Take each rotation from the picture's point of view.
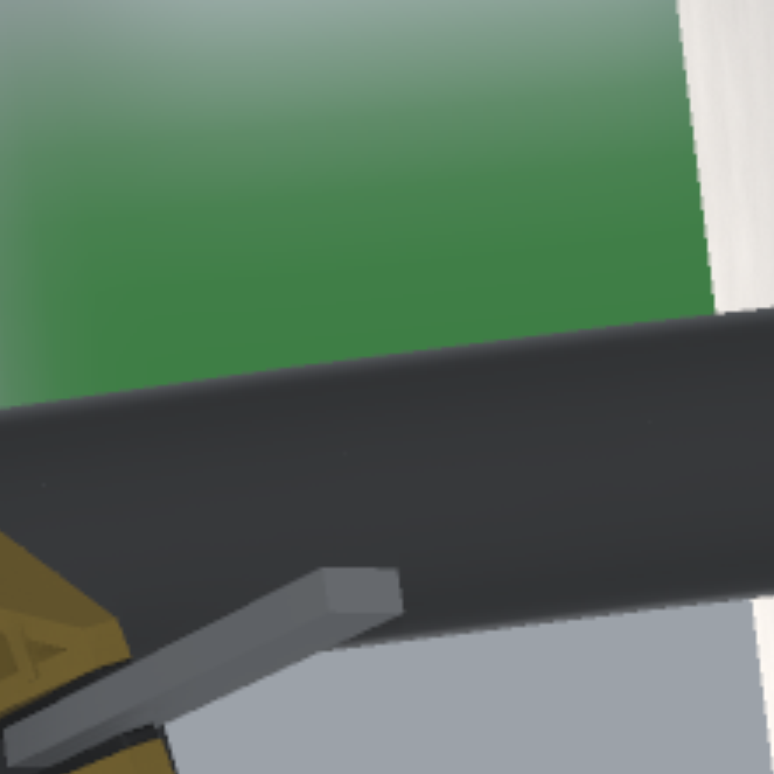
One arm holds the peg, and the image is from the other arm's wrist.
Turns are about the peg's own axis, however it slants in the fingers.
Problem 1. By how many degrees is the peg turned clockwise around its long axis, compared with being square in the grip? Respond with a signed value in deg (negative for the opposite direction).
15

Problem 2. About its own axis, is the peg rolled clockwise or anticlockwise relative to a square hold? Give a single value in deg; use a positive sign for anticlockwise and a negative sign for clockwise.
-15
